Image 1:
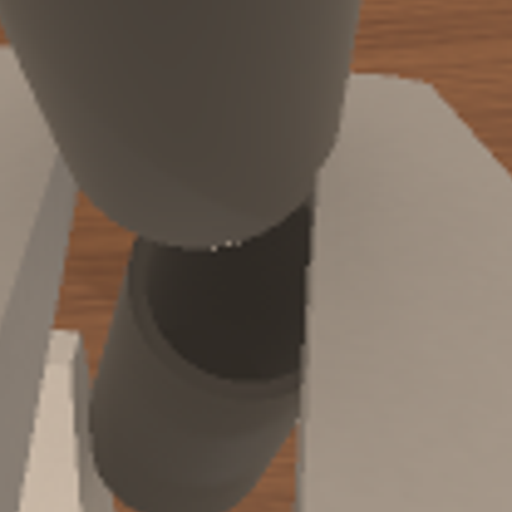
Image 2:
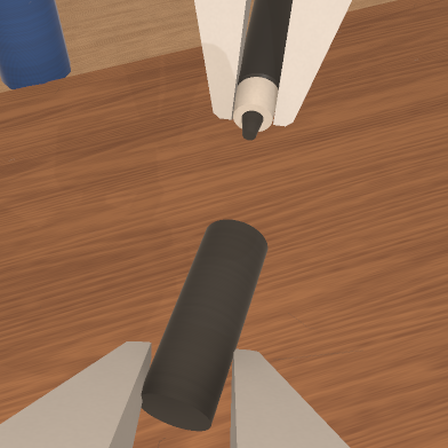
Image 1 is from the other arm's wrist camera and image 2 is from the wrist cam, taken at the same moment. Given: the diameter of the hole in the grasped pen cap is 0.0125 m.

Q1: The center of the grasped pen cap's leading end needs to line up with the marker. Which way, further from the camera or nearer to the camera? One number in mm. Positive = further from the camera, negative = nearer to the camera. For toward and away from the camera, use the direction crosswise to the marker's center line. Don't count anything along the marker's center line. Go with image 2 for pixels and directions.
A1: 2
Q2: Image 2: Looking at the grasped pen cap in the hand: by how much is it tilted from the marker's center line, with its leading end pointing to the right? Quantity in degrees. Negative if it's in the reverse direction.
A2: 7
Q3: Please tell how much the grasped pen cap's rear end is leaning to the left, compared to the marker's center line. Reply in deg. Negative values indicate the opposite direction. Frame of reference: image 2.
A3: 7
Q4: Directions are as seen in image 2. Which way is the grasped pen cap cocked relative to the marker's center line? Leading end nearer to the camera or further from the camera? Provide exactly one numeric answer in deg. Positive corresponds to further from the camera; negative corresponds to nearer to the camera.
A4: 9
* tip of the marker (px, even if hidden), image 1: [204, 161]
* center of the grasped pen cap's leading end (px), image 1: [245, 281]
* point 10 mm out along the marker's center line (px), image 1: [208, 193]
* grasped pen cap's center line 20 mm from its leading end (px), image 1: [210, 358]
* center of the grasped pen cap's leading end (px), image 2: [236, 241]
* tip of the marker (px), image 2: [249, 135]
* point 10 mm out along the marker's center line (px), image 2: [242, 168]
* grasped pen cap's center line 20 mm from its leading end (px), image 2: [209, 313]
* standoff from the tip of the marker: 31 mm
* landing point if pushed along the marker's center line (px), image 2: [257, 131]
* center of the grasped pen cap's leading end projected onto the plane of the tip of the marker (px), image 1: [242, 202]
